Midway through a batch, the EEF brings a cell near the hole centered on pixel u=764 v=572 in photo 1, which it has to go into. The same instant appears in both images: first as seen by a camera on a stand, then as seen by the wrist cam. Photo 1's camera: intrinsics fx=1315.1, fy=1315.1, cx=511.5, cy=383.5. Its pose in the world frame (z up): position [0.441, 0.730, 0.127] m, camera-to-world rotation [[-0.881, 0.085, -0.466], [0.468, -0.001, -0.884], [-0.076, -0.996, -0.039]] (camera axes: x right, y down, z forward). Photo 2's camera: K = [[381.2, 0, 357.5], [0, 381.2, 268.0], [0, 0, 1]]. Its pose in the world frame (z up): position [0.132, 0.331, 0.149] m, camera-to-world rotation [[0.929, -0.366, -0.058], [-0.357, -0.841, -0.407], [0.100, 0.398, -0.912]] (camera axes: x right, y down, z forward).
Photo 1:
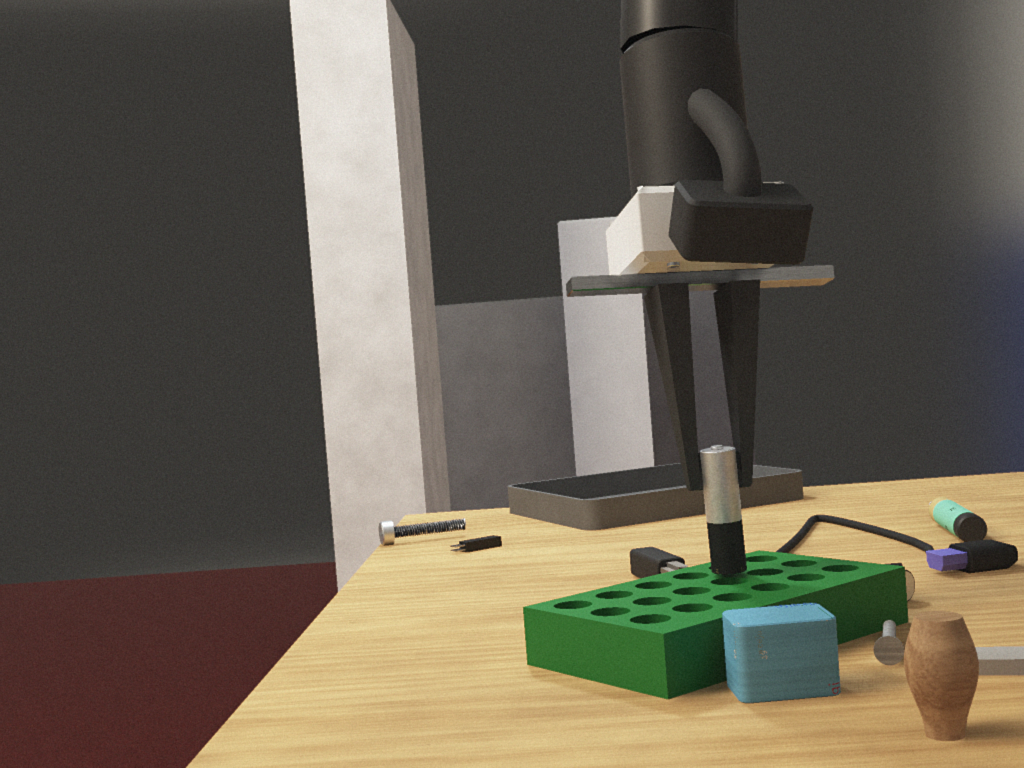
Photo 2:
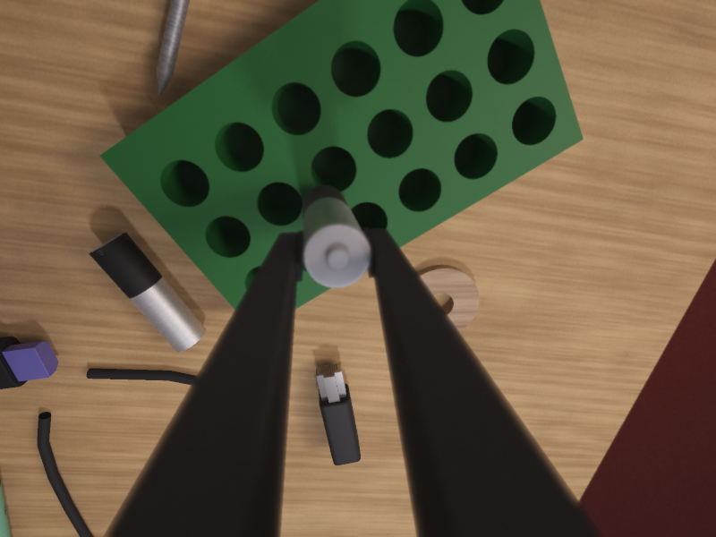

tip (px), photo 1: (729, 571)
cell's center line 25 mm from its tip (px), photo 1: (723, 510)
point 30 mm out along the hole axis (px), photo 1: (759, 498)
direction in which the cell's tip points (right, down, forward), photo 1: [0.11, 0.99, 0.08]
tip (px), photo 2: (324, 206)
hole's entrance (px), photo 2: (279, 204)
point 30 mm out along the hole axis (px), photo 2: (269, 232)
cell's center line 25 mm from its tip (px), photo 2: (329, 226)
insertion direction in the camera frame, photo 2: [-0.10, -0.40, 0.91]
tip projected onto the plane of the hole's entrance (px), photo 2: (324, 205)
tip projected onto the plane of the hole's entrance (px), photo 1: (729, 575)
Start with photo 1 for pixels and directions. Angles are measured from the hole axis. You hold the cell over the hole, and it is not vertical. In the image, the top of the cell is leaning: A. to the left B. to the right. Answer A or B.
A
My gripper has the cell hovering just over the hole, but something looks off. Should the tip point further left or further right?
Further left.
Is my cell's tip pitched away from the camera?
Yes.
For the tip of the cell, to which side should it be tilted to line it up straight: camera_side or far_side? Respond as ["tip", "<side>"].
["tip", "camera_side"]
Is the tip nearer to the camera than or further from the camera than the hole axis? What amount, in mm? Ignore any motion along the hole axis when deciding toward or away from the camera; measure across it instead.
3.5 mm nearer
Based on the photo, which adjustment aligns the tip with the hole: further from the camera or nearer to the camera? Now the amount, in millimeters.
3.5 mm further
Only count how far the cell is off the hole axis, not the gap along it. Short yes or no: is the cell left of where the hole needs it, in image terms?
Yes
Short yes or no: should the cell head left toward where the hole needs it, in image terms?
No
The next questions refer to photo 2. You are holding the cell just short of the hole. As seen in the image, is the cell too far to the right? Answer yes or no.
Yes
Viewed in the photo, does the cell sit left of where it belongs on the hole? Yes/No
No
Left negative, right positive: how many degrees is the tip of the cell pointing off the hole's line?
-2°
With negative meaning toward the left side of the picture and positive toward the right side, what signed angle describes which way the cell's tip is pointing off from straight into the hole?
-2°
